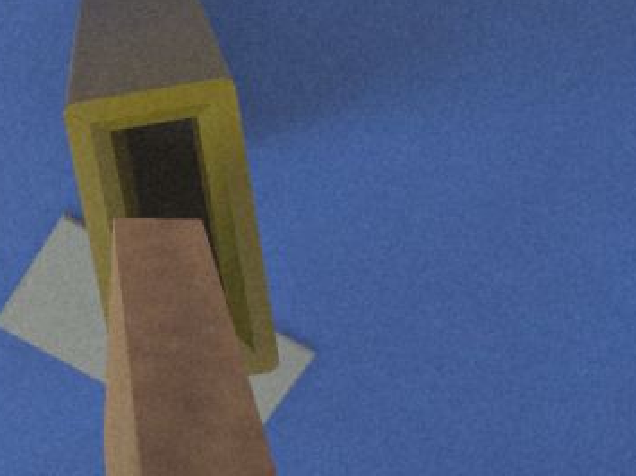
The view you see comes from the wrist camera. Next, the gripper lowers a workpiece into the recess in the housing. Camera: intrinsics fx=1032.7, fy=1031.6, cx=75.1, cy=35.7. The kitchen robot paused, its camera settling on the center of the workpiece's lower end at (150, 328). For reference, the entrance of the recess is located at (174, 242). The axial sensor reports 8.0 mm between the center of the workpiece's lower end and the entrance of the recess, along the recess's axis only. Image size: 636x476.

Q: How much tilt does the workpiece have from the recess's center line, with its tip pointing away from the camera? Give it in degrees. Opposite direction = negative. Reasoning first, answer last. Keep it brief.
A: Tip at (150, 328)
20 mm back along its center line: (168, 449)
If it were straight, that would be at (159, 443)
The difference has a component of 6.7 px away from the camera
At about 9.75 px/mm, that's 6.7 / 9.75 = 0.7 mm
Its back end leans asin(0.7 / 20) = 2° that way, so its tip points towards the camera
=> -2

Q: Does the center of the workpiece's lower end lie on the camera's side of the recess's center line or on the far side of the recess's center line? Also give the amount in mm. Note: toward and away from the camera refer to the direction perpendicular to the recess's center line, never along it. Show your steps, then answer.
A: Tip at (150, 328), recess at (174, 242)
Gap along the axis ≈ 8.0 mm
Pushed straight in, it lands at (147, 292)
Its miss has a component of 47.9 px away from the camera
Scale that way ≈ 7.95 px/mm
Offset = 47.9 / 7.95 = 6.0 mm
=> far side, 6.0 mm

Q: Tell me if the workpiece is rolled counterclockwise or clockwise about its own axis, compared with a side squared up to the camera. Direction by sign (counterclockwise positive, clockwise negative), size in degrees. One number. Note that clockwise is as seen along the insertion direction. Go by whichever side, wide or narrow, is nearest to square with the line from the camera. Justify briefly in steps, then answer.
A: Across its tip, its midline runs from (115, 327) to (185, 328)
Square to the camera, that would run from (116, 333) to (185, 323)
So it's rolled about 10° clockwise
=> -10

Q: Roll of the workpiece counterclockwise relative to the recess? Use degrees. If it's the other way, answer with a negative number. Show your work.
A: Across its tip, its midline runs from (115, 327) to (185, 328)
Matched to the recess, that would run from (116, 334) to (184, 322)
So it's rolled about 12° clockwise
=> -12

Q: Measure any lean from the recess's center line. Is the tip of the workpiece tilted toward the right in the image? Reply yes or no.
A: no

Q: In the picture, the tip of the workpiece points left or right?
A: left

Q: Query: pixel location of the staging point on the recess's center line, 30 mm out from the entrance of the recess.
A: (195, 393)
